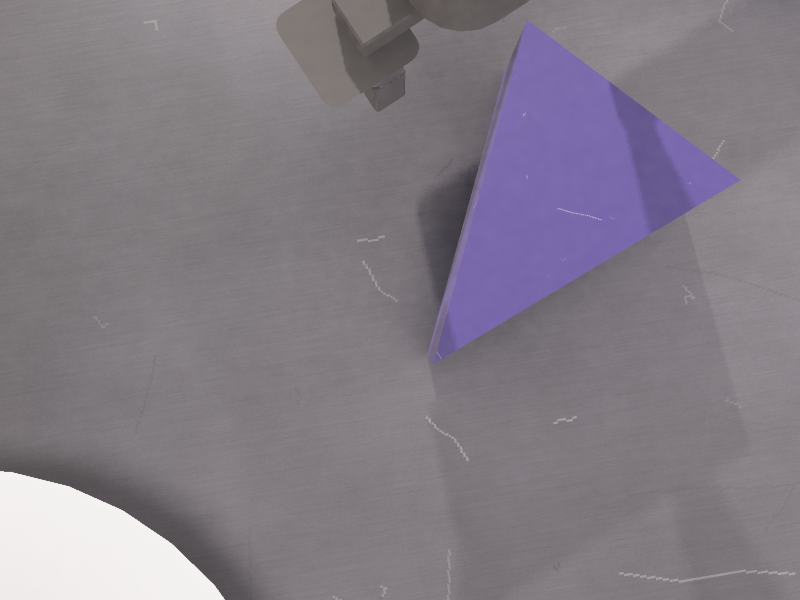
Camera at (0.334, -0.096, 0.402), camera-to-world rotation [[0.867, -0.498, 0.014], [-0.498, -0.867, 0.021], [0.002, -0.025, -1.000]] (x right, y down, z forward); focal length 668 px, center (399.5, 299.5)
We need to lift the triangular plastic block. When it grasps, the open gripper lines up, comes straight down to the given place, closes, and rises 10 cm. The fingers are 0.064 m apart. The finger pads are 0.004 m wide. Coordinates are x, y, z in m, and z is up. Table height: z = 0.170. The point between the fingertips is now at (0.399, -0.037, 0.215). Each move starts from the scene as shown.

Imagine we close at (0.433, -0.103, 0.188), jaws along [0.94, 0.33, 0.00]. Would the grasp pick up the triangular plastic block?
No.

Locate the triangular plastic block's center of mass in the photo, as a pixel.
(551, 199)

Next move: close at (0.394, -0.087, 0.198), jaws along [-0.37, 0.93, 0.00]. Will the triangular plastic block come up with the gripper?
Yes.

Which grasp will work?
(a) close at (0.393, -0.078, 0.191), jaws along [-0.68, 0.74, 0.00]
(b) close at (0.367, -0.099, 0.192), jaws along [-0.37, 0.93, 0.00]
(b)

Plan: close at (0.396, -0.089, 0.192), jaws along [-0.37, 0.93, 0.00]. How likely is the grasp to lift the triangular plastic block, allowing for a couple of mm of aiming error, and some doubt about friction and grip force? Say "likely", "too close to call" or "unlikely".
likely

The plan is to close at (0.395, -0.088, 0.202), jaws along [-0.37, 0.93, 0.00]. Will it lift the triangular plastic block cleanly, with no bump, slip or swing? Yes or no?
Yes

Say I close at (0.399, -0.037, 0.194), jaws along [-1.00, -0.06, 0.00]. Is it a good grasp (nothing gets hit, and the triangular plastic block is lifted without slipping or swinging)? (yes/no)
no
